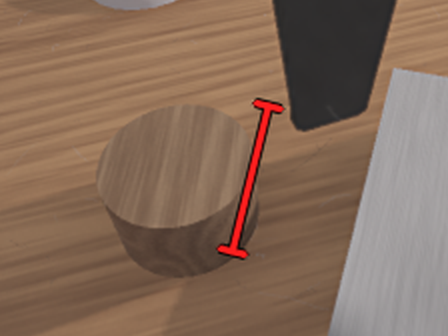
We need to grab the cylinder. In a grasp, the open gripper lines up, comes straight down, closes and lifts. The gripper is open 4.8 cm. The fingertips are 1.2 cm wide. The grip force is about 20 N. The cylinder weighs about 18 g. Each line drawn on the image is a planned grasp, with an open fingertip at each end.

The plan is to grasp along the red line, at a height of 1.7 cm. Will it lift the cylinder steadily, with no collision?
No
